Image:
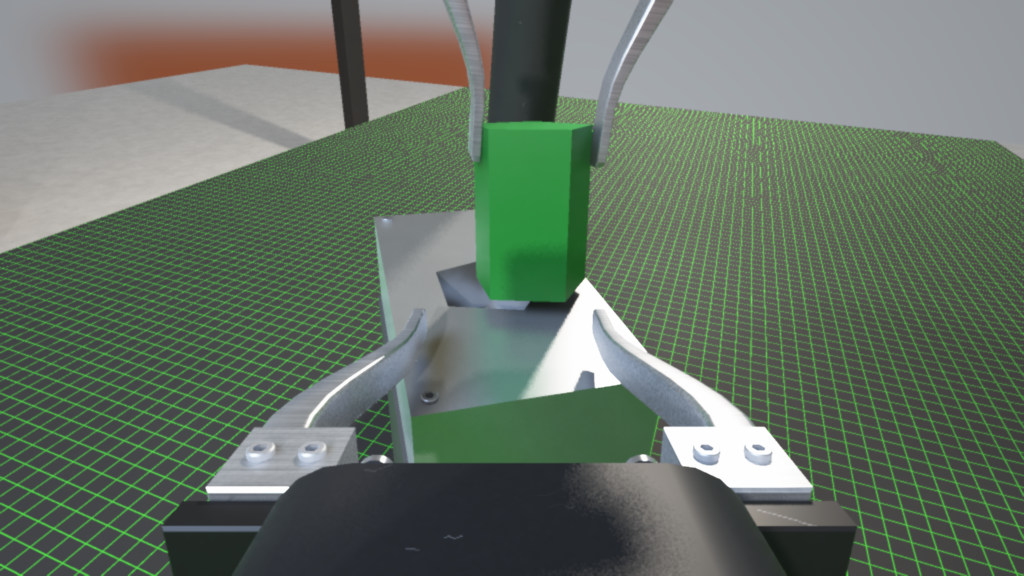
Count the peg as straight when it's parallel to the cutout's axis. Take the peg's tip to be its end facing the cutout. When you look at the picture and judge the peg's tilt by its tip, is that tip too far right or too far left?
The tip is too far right.
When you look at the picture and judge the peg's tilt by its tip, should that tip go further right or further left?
The tip should go further left.
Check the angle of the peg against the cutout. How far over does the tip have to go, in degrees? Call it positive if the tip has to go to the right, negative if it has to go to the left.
-1.8°
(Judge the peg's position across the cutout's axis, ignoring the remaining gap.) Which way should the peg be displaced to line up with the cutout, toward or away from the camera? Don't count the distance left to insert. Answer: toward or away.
away
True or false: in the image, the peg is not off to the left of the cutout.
True
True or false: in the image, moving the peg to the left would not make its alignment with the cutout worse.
True
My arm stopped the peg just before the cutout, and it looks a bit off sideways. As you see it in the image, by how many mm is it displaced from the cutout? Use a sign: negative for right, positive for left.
-13.9 mm
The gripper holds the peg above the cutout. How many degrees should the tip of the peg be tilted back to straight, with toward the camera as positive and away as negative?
-9.1°
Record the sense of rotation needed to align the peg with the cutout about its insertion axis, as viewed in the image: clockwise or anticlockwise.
anticlockwise
